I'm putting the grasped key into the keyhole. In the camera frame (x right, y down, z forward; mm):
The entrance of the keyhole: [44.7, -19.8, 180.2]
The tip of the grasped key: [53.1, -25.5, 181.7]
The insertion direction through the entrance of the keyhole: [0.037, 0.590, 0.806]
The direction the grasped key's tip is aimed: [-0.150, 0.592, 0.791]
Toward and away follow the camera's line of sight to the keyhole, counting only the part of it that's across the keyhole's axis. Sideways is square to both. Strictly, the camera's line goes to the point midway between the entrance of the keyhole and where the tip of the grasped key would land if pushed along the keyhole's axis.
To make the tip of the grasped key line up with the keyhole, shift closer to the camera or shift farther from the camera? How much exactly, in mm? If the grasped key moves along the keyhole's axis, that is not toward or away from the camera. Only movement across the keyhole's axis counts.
Closer, 8.0 mm

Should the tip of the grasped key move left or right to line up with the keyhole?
Left

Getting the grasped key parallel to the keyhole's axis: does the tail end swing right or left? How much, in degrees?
Left, 10 deg

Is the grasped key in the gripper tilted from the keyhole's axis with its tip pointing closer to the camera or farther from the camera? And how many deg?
Closer, 4 deg
